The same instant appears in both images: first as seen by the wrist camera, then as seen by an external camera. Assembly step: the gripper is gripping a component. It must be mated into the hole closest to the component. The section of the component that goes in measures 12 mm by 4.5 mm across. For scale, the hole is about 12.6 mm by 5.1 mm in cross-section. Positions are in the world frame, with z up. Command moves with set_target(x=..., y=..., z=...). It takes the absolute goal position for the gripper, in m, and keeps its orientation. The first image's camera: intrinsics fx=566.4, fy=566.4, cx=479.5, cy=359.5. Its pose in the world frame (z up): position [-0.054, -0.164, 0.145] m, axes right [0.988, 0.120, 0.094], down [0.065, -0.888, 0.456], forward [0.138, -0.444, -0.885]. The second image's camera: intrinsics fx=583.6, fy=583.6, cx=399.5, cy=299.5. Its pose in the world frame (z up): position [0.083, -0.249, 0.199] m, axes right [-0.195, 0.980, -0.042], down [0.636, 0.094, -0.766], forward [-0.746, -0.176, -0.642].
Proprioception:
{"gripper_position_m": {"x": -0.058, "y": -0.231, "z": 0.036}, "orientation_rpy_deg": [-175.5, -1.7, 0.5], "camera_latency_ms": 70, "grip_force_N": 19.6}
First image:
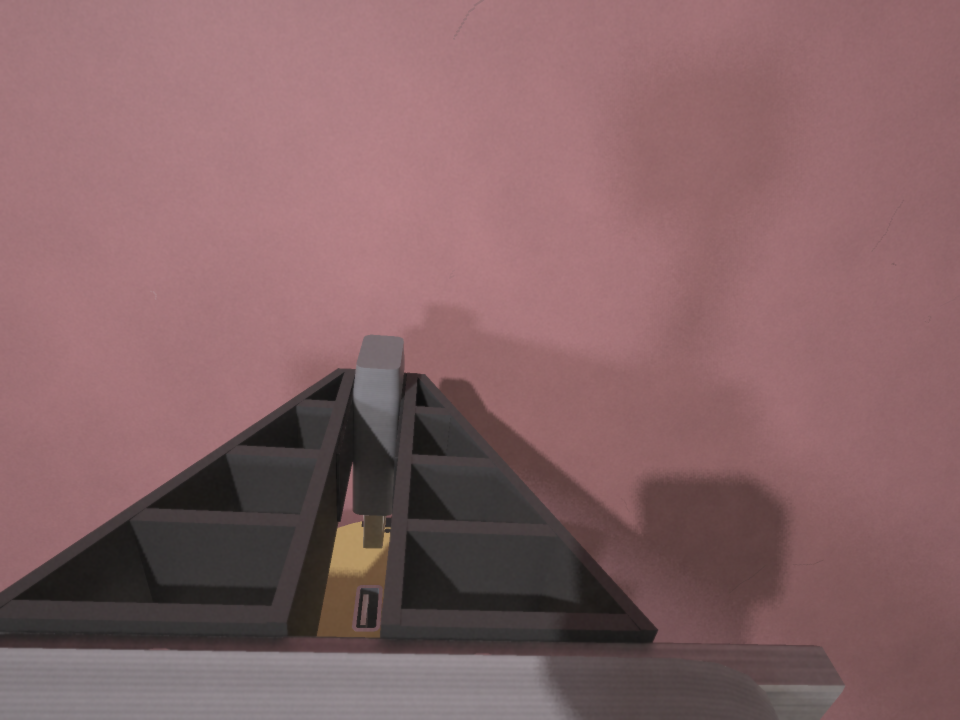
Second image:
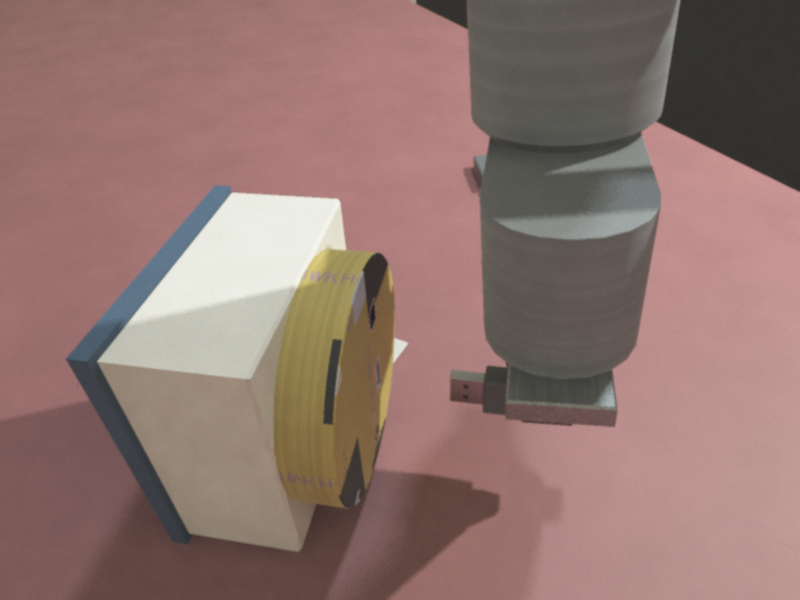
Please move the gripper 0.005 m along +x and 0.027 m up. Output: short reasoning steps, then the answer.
Now at {"x": -0.058, "y": -0.231, "z": 0.036}
Move by {"x": 0.005, "y": 0.000, "z": 0.027}
x: -0.058 + 0.005 = -0.053
y: -0.231 + 0.000 = -0.231
z: 0.036 + 0.027 = 0.063
So: set_target(x=-0.053, y=-0.231, z=0.063)
